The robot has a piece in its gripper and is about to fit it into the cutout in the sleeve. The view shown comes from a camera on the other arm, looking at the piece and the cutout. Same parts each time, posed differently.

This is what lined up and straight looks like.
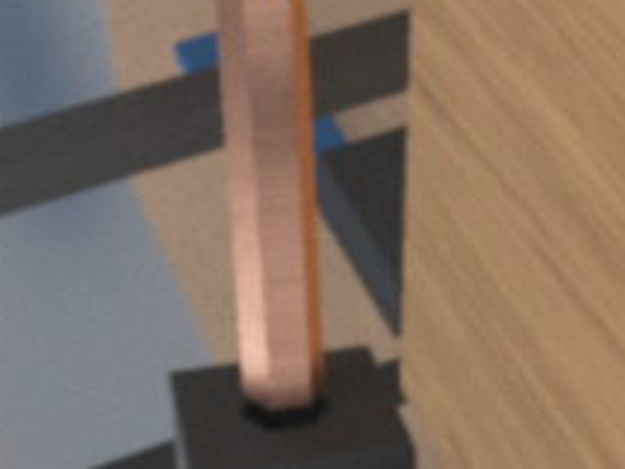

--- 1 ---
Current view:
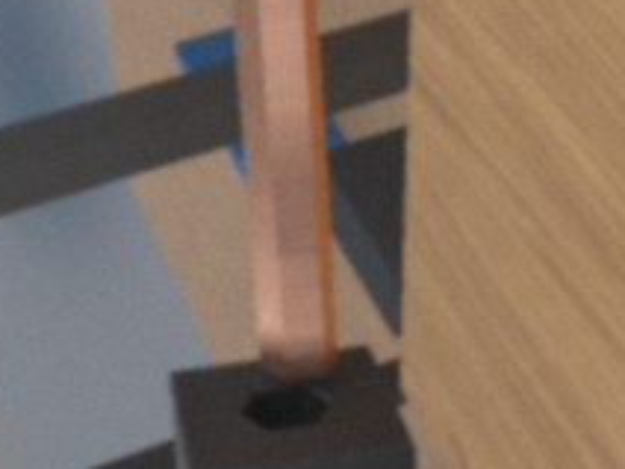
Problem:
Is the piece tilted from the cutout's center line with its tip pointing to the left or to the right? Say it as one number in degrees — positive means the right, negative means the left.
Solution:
+1
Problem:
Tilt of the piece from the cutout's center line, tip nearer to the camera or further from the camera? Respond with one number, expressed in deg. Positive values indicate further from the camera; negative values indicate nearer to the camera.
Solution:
-5
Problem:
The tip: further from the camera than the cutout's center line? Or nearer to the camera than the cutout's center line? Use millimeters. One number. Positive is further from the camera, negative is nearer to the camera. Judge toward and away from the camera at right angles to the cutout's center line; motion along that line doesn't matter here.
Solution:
+6
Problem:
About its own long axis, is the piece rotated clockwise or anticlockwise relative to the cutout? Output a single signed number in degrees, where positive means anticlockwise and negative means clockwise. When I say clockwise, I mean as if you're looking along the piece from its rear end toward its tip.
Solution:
+1
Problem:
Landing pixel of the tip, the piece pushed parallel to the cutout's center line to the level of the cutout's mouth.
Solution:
(300, 374)
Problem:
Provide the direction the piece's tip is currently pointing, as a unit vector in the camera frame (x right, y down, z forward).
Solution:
[0.06, 0.95, 0.29]

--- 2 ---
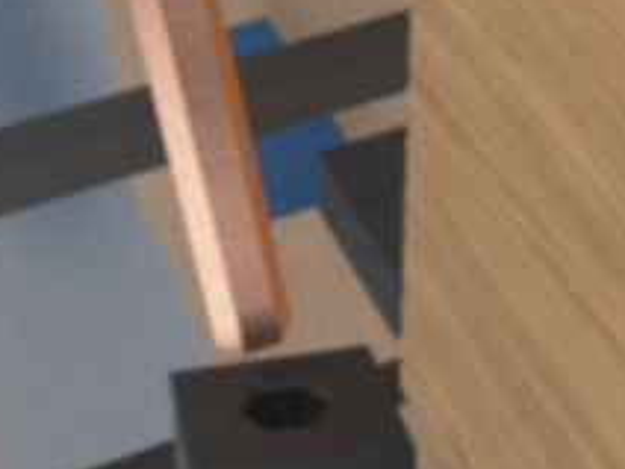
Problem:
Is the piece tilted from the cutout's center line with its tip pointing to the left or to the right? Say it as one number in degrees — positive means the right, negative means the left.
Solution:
+8
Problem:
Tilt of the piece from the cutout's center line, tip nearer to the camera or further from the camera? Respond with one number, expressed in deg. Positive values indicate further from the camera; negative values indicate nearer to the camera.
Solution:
+3
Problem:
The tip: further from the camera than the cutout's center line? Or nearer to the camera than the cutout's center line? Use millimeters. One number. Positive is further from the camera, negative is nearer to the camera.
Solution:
+7
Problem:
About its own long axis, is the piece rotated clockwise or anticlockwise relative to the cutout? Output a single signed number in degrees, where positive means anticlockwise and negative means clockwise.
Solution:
+6
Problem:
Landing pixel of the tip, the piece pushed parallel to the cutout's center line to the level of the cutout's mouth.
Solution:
(257, 369)
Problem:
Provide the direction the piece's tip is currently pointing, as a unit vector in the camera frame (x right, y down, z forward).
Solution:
[0.19, 0.89, 0.41]

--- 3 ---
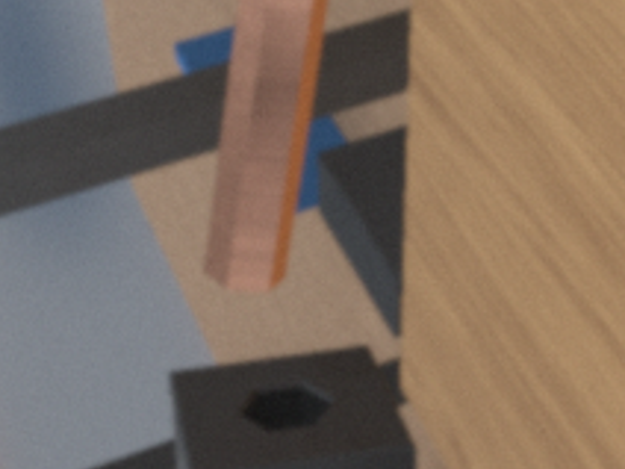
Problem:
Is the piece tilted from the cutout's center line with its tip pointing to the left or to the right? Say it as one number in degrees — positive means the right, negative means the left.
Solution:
-11
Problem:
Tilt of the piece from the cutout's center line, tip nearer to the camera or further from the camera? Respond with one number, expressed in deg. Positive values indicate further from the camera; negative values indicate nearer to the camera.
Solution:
0
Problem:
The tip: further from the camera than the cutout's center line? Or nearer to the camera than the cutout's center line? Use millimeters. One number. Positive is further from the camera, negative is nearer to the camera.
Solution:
+3
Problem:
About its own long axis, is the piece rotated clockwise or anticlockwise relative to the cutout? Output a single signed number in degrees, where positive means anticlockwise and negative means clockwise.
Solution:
-3
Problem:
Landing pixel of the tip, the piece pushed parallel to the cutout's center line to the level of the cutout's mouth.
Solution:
(252, 393)
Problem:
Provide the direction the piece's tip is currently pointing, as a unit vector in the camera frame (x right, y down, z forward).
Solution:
[-0.14, 0.93, 0.35]

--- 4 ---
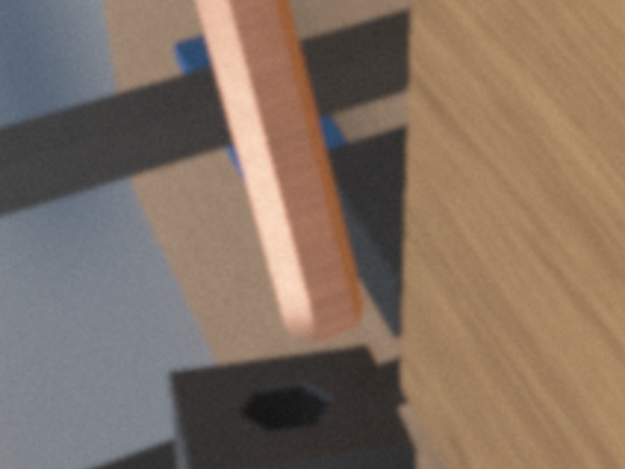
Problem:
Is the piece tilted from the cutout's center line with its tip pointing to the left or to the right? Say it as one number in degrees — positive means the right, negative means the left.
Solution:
+10
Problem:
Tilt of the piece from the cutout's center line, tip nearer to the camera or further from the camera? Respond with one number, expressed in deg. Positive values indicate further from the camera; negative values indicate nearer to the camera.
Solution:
+2
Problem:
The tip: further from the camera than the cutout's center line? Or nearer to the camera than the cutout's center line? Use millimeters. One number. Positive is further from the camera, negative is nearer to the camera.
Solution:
+1
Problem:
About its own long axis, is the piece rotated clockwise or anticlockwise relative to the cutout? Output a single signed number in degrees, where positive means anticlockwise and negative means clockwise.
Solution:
+8
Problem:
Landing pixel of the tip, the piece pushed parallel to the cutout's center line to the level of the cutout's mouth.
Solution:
(330, 396)
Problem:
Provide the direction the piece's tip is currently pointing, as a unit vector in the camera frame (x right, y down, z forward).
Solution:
[0.23, 0.89, 0.39]

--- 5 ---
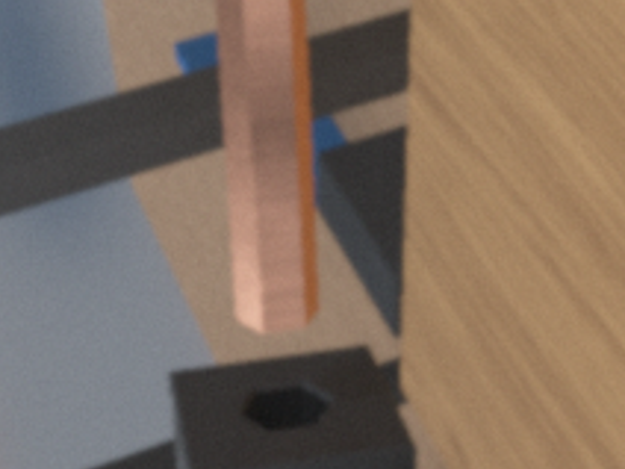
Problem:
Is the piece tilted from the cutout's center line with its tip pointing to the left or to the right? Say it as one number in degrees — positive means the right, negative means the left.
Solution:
0
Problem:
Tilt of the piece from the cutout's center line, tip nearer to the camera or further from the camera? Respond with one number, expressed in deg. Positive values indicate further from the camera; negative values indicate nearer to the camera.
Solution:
0
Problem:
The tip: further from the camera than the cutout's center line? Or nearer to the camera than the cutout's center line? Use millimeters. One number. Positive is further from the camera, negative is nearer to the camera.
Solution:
0
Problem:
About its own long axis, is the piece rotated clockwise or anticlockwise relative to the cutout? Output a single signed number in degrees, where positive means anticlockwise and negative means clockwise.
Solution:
0
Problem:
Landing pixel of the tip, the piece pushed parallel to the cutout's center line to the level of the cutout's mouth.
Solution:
(284, 405)
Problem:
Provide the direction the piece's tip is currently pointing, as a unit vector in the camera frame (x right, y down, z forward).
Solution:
[0.04, 0.93, 0.36]

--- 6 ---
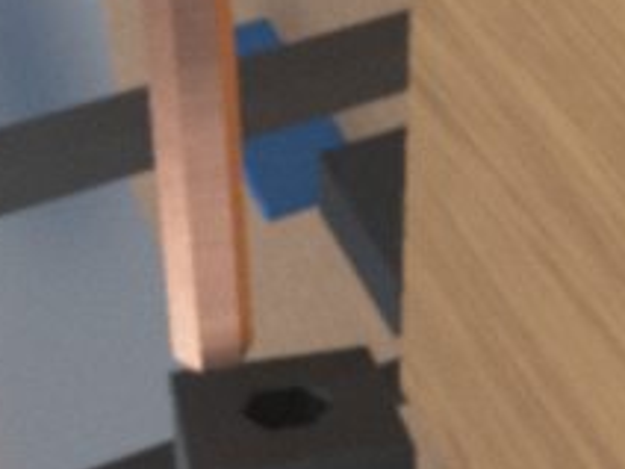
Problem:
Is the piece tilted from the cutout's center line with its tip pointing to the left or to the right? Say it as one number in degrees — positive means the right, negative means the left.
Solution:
0
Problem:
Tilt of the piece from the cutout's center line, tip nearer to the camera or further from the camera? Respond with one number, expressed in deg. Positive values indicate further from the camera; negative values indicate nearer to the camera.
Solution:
+3
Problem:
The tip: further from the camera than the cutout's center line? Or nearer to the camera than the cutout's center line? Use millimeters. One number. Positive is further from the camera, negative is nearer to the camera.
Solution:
+3
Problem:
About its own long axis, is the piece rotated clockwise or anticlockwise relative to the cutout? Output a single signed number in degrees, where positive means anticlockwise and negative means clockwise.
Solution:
+4
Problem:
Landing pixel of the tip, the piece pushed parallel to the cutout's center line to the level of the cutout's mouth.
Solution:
(217, 394)
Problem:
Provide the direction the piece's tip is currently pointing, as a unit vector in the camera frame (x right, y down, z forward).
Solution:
[0.04, 0.91, 0.41]

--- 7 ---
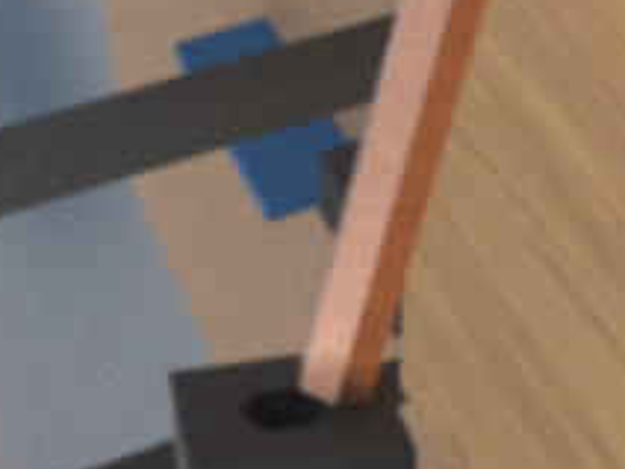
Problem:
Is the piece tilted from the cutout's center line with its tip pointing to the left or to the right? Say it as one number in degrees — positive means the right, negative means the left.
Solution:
-17
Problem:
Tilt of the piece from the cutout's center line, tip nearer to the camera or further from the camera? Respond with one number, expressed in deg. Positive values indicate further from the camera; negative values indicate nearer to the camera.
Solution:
-4
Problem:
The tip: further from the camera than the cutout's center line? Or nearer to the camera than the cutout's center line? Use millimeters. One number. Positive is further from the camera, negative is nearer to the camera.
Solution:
+1
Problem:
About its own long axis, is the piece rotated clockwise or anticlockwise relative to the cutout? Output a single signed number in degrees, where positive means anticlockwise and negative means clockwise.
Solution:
+20
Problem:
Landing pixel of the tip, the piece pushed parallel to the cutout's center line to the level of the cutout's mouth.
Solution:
(333, 398)
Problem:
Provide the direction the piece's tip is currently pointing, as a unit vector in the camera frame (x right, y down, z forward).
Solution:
[-0.25, 0.93, 0.28]
